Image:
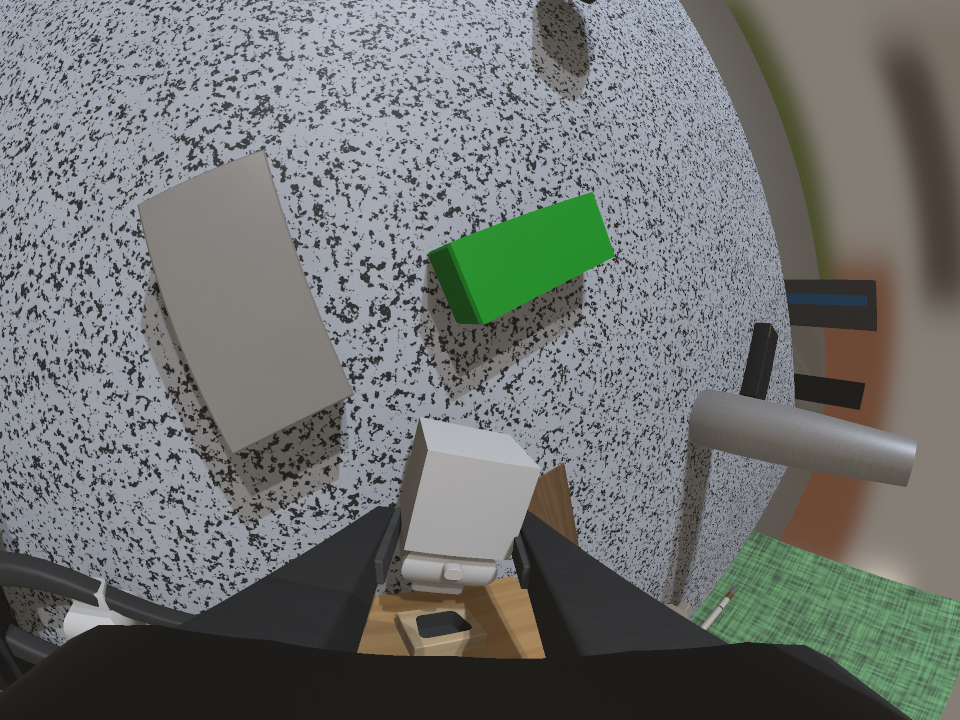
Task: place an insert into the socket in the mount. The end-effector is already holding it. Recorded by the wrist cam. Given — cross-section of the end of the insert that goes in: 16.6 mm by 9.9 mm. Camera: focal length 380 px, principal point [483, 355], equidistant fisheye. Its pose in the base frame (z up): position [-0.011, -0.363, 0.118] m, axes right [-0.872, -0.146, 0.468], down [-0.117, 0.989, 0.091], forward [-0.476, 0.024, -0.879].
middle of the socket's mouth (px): [441, 623]
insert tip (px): [434, 583]
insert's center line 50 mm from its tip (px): [473, 447]
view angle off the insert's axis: 51°
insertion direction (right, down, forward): [-0.15, 0.99, 0.02]
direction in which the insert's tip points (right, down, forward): [-0.26, 0.96, 0.06]
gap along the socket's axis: 1.25 cm
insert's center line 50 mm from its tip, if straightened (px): [453, 441]

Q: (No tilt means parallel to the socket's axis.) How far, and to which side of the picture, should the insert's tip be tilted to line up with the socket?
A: 7° to the right

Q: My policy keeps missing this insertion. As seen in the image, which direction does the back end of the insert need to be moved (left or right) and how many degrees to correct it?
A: Left, 7 degrees

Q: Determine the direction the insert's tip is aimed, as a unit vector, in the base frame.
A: [0.08, 0.99, -0.09]

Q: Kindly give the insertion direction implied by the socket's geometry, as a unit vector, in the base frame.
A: [0.00, 1.00, 0.00]

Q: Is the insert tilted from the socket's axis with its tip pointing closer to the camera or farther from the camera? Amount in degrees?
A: farther, 2°

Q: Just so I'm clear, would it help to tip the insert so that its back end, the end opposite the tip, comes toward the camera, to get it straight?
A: No

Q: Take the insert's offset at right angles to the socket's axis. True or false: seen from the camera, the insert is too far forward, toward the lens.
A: False

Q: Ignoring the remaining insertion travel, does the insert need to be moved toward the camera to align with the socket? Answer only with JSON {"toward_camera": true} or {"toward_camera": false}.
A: {"toward_camera": true}

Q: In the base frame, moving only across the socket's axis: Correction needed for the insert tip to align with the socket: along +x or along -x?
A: -x

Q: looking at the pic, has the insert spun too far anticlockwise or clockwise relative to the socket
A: clockwise

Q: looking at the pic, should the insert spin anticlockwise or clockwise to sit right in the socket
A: anticlockwise
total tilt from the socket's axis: 7°
